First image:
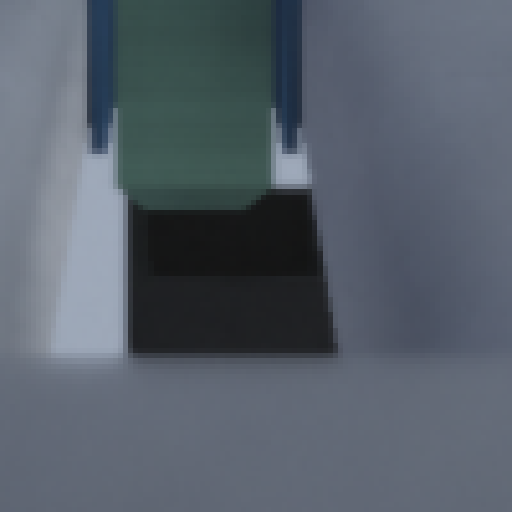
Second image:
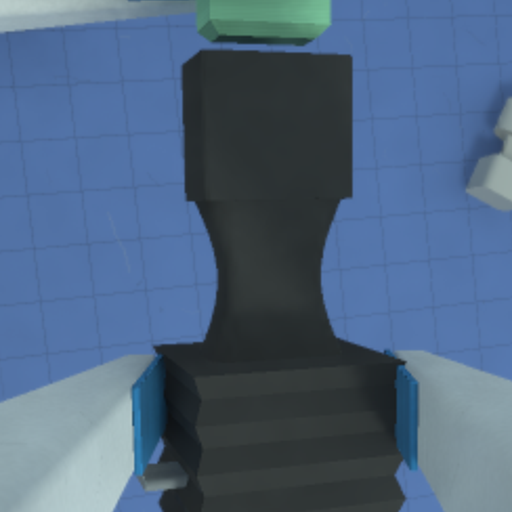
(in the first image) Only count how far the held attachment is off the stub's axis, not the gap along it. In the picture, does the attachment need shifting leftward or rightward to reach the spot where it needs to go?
It needs shifting leftward.

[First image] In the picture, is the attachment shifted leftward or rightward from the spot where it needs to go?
It's shifted rightward.

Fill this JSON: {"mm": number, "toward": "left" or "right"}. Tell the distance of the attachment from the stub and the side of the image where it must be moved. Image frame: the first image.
{"mm": 2.9, "toward": "left"}
